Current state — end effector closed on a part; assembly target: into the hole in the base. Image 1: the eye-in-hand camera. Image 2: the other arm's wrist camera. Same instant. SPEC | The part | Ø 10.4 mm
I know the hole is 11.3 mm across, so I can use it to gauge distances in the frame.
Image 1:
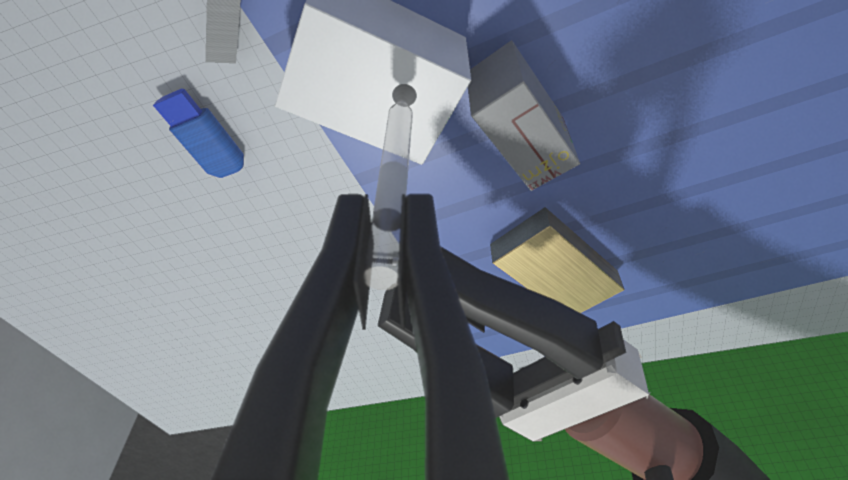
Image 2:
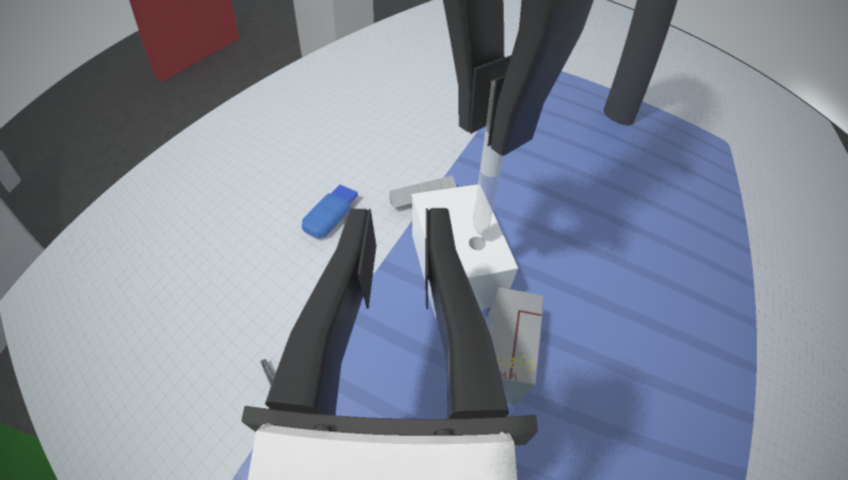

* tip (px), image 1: (401, 102)
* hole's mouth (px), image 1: (404, 95)
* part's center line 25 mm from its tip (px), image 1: (398, 134)
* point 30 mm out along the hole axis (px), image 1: (401, 131)
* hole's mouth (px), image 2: (477, 243)
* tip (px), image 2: (479, 233)
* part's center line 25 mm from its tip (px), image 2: (484, 204)
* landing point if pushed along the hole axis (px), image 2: (477, 241)
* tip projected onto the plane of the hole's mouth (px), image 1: (402, 93)

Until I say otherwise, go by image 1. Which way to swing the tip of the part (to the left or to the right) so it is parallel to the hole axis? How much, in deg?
1 degree left

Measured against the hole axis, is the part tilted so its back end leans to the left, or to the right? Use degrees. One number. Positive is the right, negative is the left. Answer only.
-1

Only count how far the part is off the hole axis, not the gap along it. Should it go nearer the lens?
No

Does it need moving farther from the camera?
Yes.

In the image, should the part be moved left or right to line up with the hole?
Right
